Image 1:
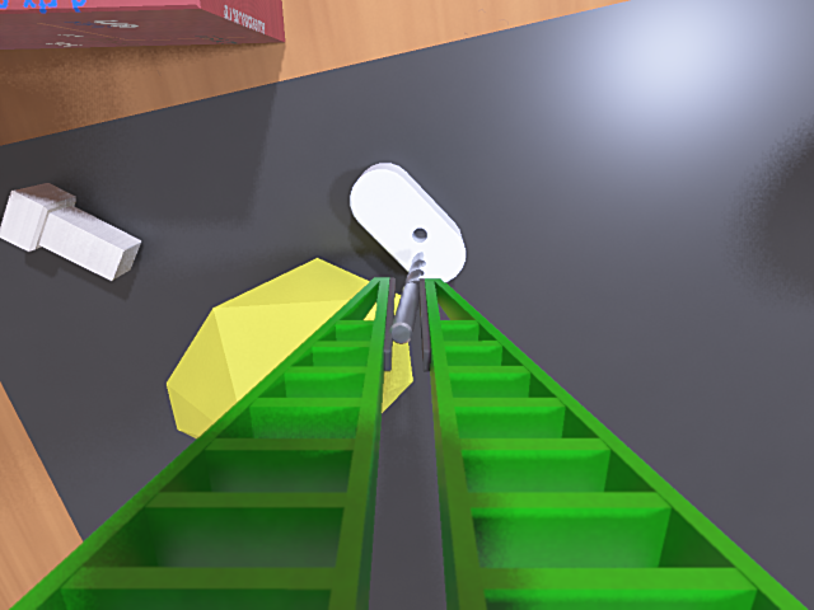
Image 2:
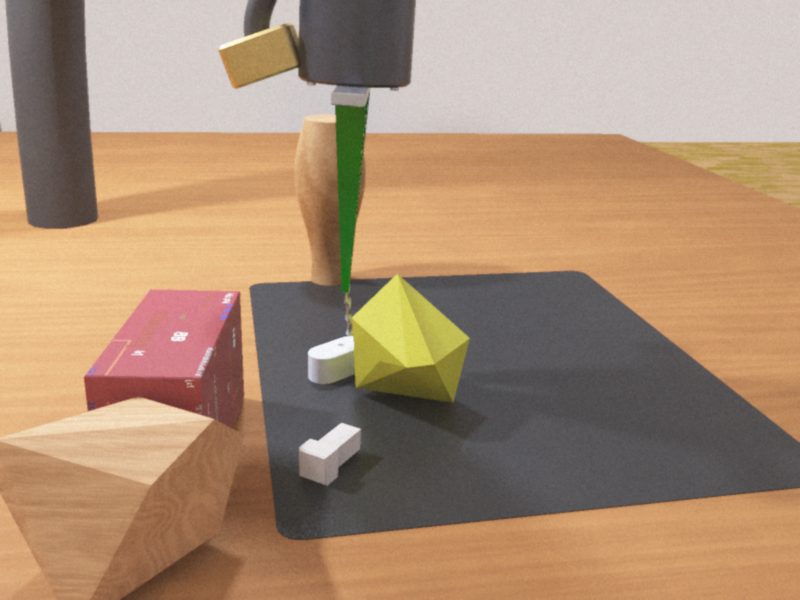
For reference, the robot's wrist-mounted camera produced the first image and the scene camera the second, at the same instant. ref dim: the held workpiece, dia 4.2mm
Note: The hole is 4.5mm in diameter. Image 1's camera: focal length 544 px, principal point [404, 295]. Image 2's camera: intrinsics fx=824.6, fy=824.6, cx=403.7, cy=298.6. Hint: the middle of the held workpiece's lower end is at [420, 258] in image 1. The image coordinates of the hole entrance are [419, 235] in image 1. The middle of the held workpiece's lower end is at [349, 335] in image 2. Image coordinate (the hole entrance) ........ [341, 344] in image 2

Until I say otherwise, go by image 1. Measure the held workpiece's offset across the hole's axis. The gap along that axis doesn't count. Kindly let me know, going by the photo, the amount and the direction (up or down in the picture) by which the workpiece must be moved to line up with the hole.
Up, 5.0 mm

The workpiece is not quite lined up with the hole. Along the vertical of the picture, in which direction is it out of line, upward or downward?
Downward

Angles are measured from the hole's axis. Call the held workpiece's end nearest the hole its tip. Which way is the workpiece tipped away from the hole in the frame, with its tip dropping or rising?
dropping

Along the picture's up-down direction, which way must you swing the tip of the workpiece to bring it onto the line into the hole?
Upward

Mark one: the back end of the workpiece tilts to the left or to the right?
left

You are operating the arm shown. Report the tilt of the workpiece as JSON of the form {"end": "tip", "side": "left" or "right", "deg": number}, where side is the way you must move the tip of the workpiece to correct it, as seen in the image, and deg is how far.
{"end": "tip", "side": "left", "deg": 3}

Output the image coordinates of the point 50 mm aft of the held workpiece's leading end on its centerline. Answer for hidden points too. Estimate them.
[405, 314]

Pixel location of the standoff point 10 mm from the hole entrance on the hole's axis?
[419, 244]

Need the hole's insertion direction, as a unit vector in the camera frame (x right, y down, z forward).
[0.03, -0.34, 0.94]

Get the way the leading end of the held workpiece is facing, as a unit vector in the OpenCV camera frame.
[0.08, -0.29, 0.95]

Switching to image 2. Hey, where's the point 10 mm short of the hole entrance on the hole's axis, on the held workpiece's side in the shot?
[341, 329]

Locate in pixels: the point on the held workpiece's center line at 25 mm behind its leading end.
[347, 297]

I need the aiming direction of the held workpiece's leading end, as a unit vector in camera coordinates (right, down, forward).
[0.02, 0.91, 0.40]

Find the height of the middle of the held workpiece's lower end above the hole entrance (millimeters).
6.5 mm

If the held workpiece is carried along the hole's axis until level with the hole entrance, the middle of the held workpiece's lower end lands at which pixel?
[349, 344]

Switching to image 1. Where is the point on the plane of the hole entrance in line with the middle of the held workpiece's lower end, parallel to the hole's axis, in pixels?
[420, 252]

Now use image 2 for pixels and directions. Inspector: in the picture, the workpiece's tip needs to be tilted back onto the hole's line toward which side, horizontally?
Left

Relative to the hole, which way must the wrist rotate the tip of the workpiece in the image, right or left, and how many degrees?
Left, 3 degrees
